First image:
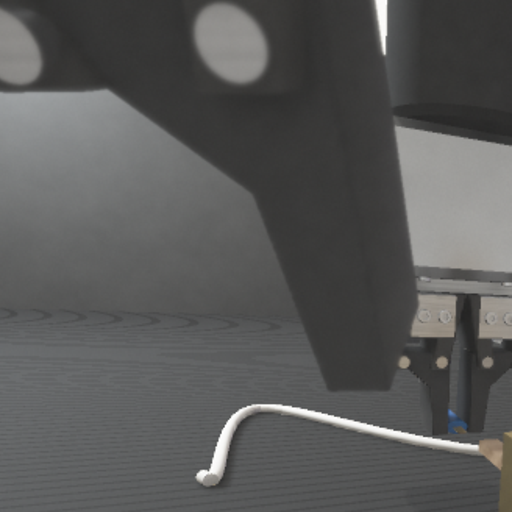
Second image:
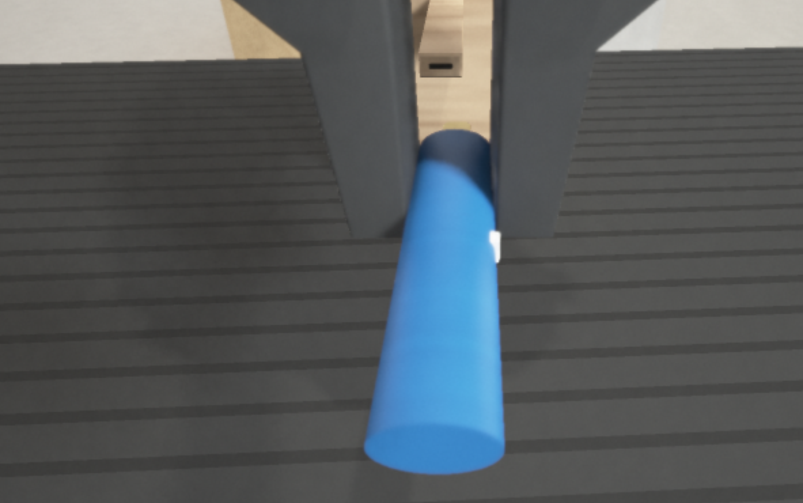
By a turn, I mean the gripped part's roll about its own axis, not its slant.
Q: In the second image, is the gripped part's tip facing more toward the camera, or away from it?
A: away
